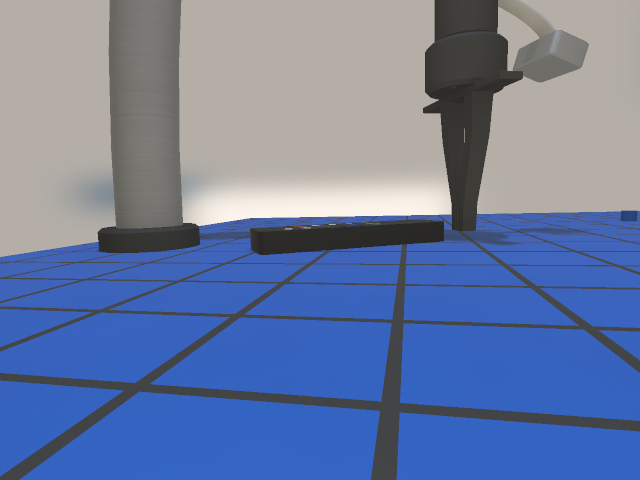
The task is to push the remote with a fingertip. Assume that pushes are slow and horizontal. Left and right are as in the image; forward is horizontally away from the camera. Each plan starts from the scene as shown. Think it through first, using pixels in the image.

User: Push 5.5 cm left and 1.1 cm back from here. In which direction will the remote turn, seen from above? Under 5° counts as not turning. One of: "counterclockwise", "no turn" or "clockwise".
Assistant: Center of mass: [350, 234]
Path: [463, 230] to [407, 232]
The line of the push goes through the center of mass.
That leaves almost no lever to turn it.
Answer: no turn

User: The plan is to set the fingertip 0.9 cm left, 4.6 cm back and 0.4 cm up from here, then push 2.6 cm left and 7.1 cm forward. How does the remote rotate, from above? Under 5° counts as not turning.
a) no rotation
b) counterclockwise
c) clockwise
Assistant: Center of mass: [350, 234]
Path: [472, 230] to [420, 225]
Looking along the push, its line passes 8.5 cm right of the center of mass.
Pushing on the right turns it counterclockwise.
Answer: b

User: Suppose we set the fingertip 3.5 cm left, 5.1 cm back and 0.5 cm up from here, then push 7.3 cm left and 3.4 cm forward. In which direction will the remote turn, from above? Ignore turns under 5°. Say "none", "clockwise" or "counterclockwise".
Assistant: Center of mass: [350, 234]
Path: [441, 229] to [348, 229]
Looking along the push, its line passes 0.3 cm right of the center of mass.
The fingertip meets that side 45° from head-on, so it slides along it, and the force ends up right of the center of mass.
That turns it counterclockwise.
Answer: counterclockwise

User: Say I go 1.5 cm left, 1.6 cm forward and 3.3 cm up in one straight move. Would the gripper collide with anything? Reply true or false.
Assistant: Path of the gripper's tip: [463, 230] to [443, 195]
Height above the table: 0.8 cm to 4.2 cm
Nothing is in the way.
Answer: false

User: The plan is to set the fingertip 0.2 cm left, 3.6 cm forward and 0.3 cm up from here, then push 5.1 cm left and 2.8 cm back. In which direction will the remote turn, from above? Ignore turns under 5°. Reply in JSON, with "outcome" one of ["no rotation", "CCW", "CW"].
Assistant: Center of mass: [350, 234]
Path: [449, 224] to [405, 227]
Looking along the push, its line passes 0.1 cm left of the center of mass.
That leaves almost no lever to turn it.
Answer: {"outcome": "no rotation"}

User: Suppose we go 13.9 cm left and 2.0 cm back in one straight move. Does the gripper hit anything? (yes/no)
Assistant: Path of the gripper's tip: [463, 230] to [314, 236]
Height above the table: 0.8 cm to 0.8 cm
After 1.6 cm, a finger hits the remote at [442, 221].
Answer: yes

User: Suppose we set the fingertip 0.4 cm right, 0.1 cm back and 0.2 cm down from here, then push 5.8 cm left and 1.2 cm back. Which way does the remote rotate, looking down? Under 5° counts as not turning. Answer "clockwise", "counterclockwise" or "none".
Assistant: Center of mass: [350, 234]
Path: [469, 231] to [409, 234]
Looking along the push, its line passes 0.4 cm left of the center of mass.
That leaves almost no lever to turn it.
Answer: none

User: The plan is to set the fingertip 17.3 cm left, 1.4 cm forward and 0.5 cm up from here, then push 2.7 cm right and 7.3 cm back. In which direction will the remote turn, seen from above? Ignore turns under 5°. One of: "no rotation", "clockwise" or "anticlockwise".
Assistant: Center of mass: [350, 234]
Path: [280, 228] to [305, 235]
Looking along the push, its line passes 4.9 cm right of the center of mass.
Pushing on the right turns it counterclockwise.
Answer: anticlockwise
